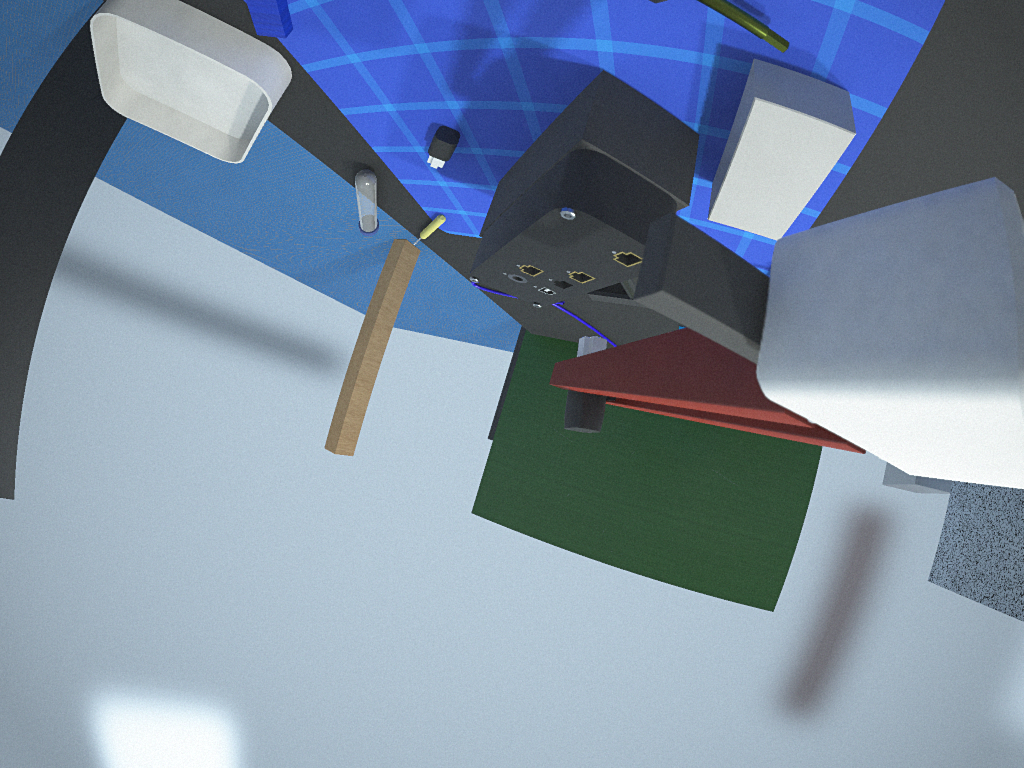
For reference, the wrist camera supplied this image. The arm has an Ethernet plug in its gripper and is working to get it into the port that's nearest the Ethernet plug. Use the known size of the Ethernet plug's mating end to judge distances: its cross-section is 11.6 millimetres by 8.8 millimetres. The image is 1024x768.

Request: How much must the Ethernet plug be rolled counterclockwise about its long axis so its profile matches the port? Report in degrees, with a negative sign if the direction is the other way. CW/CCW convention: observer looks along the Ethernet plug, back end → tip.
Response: -3

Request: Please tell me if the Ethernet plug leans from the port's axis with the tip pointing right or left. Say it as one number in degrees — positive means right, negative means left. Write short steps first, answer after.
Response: Tip at [593, 340]
30 mm back along its center line: [584, 409]
If it were straight, that would be at [574, 408]
The difference has a component of 10.3 px right
At about 2.42 px/mm, that's 10.3 / 2.42 = 4.3 mm
Its back end leans asin(4.3 / 30) = 8° that way, so its tip points left
Answer: -8

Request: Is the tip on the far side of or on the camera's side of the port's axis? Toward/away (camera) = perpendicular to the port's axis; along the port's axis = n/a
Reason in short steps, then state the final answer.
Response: Tip at [593, 340], port at [629, 259]
Gap along the axis ≈ 42.3 mm
Pushed straight in, it lands at [616, 252]
Its miss has a component of 3.4 px towards the camera
Scale that way ≈ 0.93 px/mm
Offset = 3.4 / 0.93 = 3.7 mm
Answer: camera's side

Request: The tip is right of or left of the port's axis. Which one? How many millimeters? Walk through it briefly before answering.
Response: Tip at [593, 340], port at [629, 259]
Gap along the axis ≈ 42.3 mm
Pushed straight in, it lands at [616, 252]
Its miss has a component of 14.4 px left
Scale that way ≈ 2.2 px/mm
Offset = 14.4 / 2.2 = 6.5 mm
Answer: left, 6.5 mm

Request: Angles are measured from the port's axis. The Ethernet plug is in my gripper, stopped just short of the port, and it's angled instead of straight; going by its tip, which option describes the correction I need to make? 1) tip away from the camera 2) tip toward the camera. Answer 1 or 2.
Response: 2
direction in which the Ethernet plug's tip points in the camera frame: [0.16, -0.97, 0.20]
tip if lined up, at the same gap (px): [607, 346]
